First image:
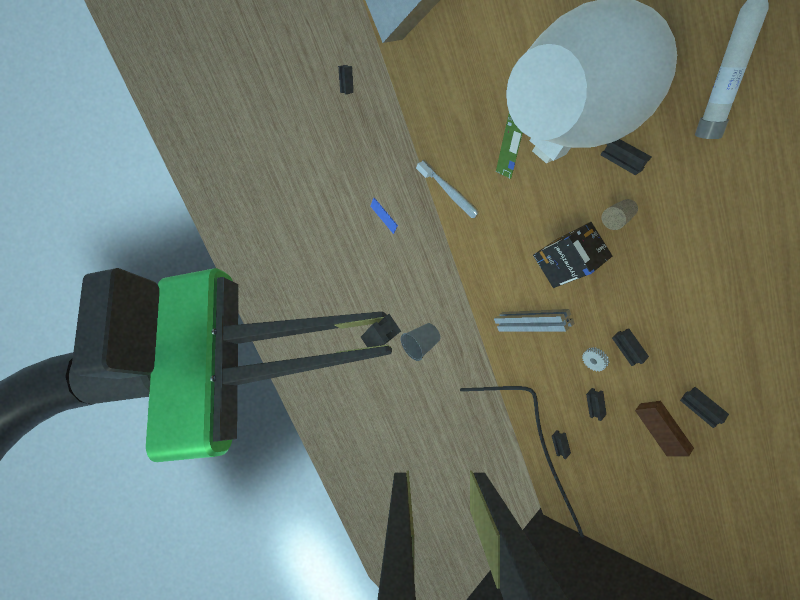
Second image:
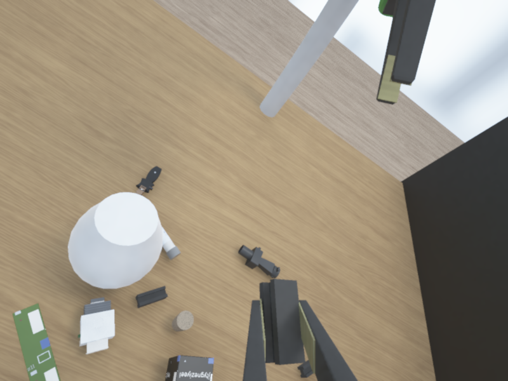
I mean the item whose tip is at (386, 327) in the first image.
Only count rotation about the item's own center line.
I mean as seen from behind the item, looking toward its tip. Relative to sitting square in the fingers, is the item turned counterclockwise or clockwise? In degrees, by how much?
30° clockwise
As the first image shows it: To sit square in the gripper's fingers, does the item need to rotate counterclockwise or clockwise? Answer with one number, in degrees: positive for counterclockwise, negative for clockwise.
-30
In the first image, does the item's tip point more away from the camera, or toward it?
toward
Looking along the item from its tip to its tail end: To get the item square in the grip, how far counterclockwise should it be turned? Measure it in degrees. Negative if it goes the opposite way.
-30
